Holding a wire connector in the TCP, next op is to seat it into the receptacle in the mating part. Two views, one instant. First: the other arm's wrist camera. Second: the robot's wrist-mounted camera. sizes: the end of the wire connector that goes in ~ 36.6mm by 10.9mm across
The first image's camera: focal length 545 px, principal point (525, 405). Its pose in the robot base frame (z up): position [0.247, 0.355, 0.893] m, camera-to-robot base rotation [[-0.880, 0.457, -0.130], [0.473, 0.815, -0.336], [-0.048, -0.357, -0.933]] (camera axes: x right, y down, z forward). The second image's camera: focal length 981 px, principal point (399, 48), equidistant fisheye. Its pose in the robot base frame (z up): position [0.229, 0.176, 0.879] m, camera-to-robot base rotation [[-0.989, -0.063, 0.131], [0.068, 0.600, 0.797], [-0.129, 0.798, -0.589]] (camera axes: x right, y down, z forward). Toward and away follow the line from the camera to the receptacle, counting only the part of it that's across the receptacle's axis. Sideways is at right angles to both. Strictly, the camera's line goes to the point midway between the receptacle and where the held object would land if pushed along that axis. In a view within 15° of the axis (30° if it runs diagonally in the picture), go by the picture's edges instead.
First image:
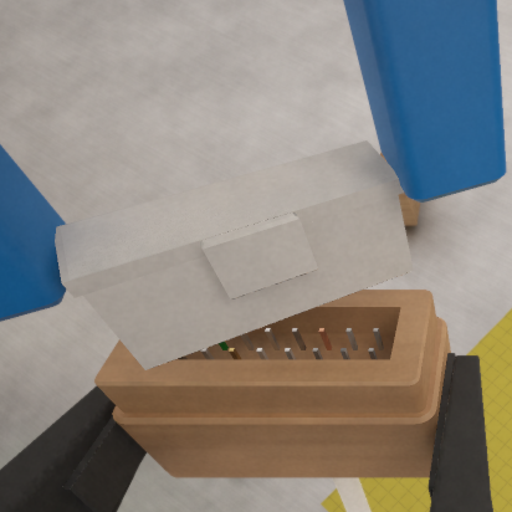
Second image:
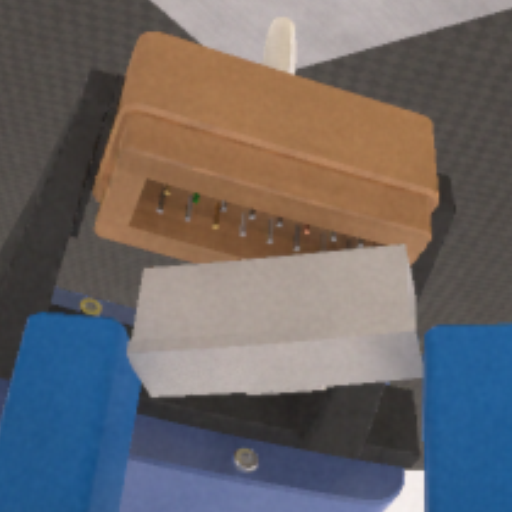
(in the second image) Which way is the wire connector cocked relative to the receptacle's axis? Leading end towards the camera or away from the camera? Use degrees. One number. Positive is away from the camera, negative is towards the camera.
0
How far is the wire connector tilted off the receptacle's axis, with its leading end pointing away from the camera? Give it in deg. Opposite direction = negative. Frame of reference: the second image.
0
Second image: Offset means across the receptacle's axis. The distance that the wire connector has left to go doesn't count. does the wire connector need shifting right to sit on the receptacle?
no
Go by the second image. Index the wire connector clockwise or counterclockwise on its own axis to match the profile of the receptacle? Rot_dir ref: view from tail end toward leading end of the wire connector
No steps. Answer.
Clockwise
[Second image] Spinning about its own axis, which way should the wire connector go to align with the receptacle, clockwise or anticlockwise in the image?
It should go clockwise.
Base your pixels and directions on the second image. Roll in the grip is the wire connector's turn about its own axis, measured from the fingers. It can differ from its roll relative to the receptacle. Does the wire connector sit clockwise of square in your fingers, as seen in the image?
No
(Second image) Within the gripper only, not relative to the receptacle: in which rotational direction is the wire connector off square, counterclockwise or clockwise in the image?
Counterclockwise
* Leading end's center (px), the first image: (279, 295)
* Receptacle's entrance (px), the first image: (273, 332)
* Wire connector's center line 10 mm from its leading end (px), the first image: (250, 234)
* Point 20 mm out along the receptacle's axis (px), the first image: (213, 214)
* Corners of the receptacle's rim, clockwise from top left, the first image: (166, 307), (400, 307), (390, 359), (135, 359)
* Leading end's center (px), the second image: (279, 279)
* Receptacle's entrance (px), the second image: (260, 237)
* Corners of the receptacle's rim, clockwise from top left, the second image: (146, 178), (393, 246), (363, 288), (128, 226)
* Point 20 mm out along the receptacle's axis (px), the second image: (251, 354)
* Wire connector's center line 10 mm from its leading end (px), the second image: (276, 338)
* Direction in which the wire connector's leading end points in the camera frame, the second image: [-0.04, -0.63, 0.77]
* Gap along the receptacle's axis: 7 mm
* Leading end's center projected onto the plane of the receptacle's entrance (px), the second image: (281, 241)
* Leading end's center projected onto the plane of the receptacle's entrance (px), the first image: (295, 330)
